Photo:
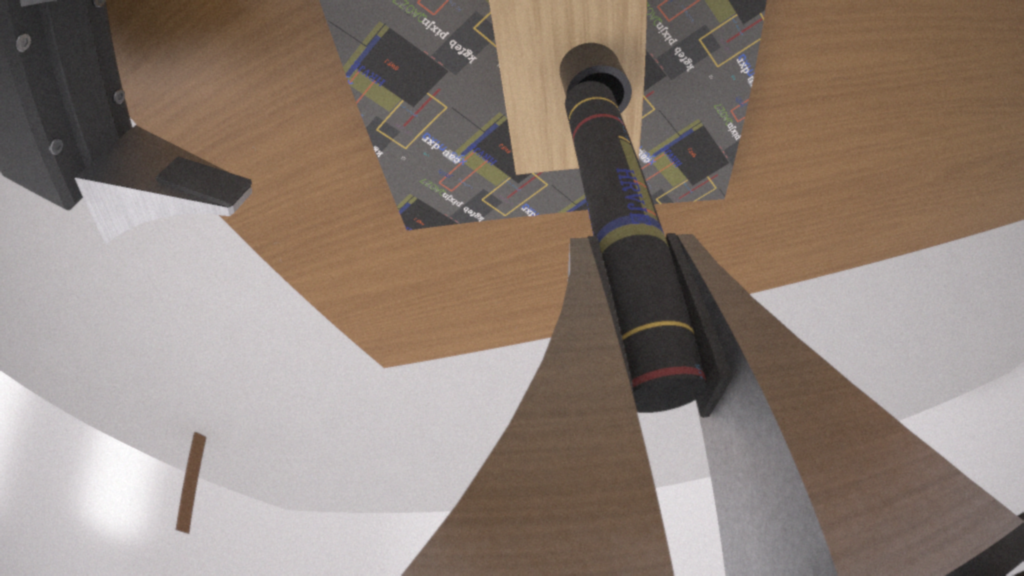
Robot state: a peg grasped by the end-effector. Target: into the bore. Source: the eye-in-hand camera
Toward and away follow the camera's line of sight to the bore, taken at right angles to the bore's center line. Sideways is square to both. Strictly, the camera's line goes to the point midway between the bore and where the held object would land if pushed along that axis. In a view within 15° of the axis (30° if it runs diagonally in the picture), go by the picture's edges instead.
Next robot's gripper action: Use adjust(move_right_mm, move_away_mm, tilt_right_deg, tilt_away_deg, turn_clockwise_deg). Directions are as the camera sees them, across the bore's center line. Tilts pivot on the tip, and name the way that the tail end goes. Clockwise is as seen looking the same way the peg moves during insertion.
adjust(2.8, -0.4, 0, -1, 0)
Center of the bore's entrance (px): (599, 94)
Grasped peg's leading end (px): (589, 102)
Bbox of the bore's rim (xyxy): [574, 72, 624, 115]
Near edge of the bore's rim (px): (592, 73)
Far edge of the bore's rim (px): (606, 114)
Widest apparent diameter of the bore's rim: 51 px
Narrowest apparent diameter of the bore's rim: 43 px
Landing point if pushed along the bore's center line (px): (588, 99)
